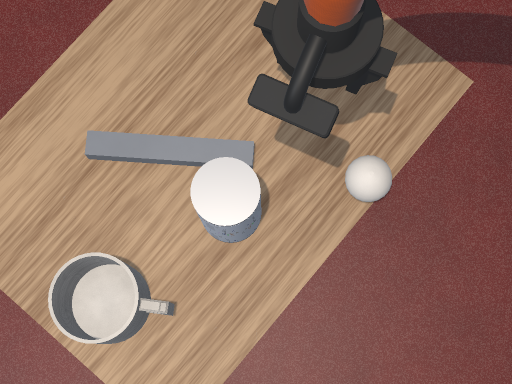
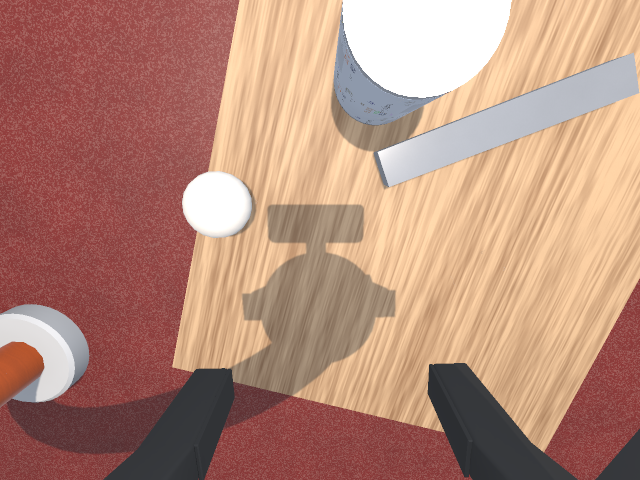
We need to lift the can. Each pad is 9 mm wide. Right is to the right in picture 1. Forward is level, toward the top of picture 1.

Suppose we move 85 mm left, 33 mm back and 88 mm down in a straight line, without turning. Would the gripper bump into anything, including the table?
No.
